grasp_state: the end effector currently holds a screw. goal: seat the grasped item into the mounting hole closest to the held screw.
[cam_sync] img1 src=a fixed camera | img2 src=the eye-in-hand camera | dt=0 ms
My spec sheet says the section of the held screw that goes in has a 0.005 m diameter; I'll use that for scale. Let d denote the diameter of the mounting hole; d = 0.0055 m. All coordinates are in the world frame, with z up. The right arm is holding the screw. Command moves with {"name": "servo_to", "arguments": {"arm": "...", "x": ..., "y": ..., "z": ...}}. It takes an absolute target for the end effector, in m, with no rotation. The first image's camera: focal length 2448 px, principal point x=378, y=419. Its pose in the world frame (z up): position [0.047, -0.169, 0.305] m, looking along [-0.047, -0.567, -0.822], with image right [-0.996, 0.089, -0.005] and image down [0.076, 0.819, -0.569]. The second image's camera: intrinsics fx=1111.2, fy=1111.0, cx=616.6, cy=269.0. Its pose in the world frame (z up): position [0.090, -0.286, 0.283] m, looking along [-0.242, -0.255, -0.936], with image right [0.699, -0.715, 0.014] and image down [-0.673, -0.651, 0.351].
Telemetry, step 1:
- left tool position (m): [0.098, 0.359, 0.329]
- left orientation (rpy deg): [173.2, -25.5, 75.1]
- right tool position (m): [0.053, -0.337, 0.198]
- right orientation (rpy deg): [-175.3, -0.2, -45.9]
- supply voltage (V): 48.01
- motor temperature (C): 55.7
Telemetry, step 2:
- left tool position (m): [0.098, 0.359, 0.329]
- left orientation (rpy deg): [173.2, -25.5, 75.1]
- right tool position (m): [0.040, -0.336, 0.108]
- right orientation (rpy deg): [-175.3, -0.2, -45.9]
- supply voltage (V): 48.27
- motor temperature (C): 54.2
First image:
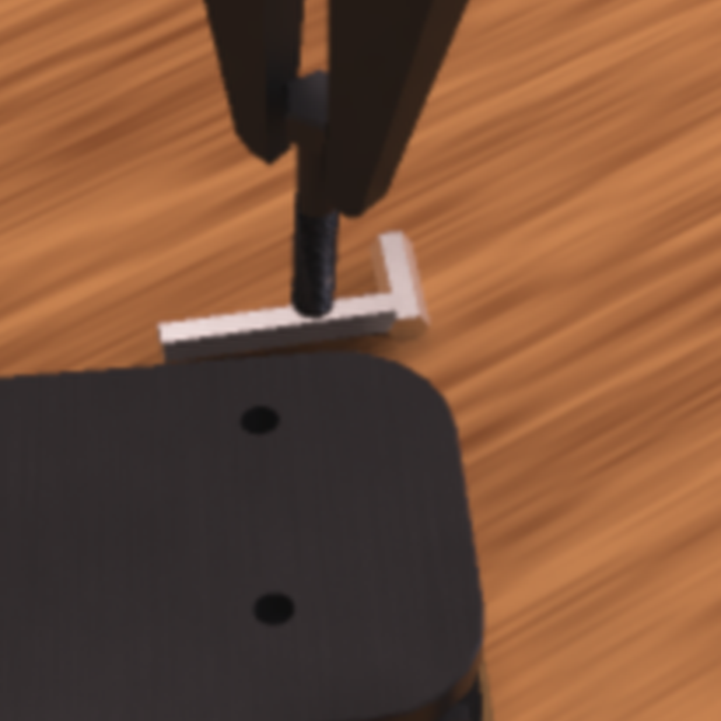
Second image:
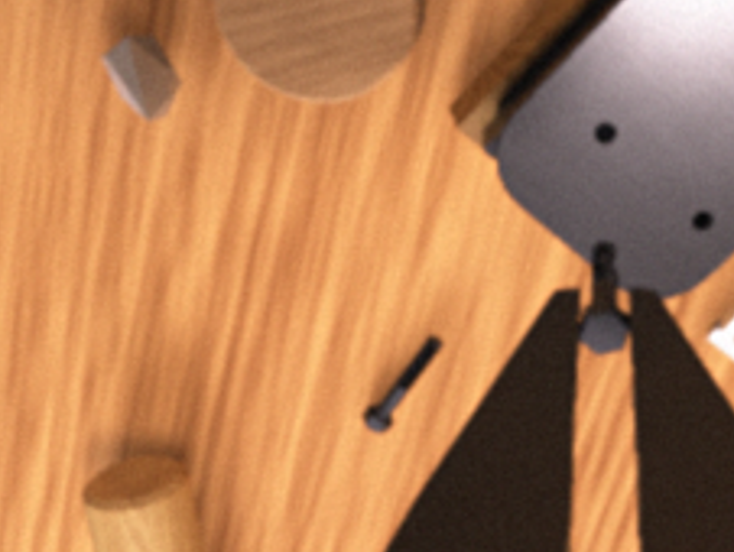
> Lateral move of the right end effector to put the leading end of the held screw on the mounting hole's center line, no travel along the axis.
{"name": "servo_to", "arguments": {"arm": "right", "x": 0.047, "y": -0.338, "z": 0.108}}
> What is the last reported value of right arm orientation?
[-175.3, -0.2, -45.9]
